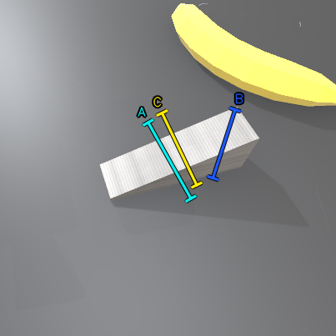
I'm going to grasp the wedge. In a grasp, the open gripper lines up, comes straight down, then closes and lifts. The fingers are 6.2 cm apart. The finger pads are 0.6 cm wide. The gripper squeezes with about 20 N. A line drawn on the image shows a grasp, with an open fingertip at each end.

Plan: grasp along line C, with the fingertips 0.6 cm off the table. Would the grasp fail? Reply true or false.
false
